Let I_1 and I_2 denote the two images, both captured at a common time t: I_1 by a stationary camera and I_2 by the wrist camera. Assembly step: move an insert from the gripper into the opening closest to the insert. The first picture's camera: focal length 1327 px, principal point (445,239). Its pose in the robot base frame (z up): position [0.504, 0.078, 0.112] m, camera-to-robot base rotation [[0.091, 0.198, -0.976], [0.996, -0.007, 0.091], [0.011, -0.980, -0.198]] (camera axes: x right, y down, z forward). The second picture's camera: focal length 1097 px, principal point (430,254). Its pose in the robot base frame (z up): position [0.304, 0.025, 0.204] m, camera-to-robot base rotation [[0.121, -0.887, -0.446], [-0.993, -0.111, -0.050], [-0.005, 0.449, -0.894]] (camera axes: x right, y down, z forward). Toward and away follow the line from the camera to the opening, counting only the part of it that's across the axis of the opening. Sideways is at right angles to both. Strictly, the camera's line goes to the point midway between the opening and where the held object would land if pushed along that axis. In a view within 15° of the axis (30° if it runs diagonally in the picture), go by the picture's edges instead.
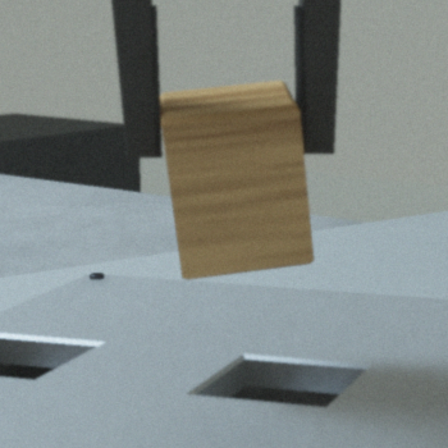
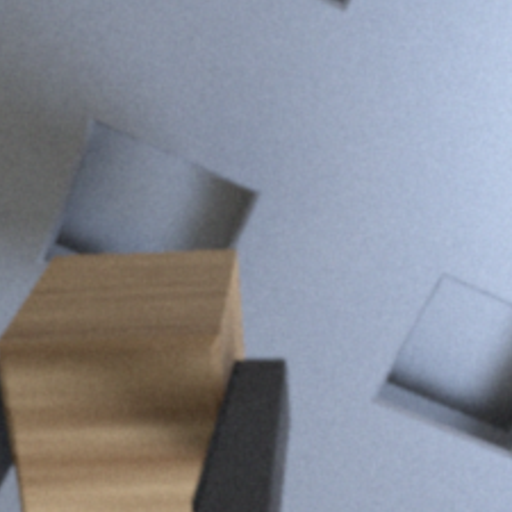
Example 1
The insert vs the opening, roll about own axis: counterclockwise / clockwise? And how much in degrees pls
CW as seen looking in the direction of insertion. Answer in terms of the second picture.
counterclockwise, 26°

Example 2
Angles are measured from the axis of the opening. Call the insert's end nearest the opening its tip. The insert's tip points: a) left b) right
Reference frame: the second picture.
a

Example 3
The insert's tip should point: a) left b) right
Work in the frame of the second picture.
b

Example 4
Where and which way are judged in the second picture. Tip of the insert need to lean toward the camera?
Yes

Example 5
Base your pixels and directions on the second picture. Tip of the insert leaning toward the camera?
No

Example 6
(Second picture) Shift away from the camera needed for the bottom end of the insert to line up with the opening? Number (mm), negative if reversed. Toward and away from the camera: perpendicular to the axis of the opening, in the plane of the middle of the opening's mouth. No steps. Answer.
-1
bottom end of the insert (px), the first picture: (244,252)
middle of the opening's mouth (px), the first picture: (282,379)
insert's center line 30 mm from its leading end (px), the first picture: (229,123)
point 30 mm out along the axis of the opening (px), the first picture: (280,250)
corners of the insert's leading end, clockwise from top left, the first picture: (183,241), (296,227), (309,264), (187,280)
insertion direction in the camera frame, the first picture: [-0.01, 0.98, 0.20]
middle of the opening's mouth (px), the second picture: (146,228)
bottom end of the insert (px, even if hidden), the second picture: (155,332)
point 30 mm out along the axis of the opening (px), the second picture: (102,308)
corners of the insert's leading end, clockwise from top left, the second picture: (63,259), (231,253), (242,400), (82,408)
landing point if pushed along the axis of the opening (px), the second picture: (190,254)
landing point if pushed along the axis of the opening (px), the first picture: (246,374)

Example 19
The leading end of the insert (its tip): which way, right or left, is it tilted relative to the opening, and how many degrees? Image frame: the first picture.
Right, 5°
